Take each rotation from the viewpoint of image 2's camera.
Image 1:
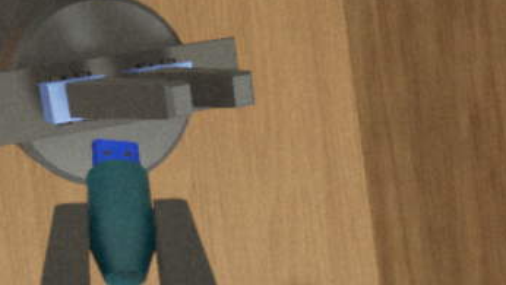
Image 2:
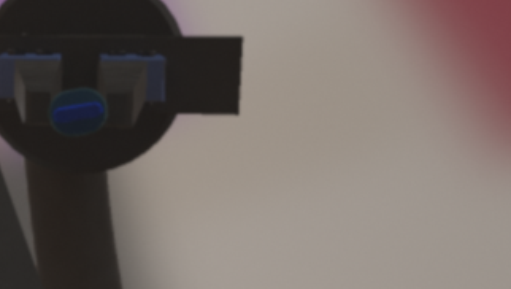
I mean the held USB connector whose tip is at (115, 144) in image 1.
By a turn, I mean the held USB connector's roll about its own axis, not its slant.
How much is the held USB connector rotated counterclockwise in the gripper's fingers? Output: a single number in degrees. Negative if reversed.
11
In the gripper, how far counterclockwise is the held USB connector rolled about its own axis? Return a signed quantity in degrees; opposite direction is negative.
11
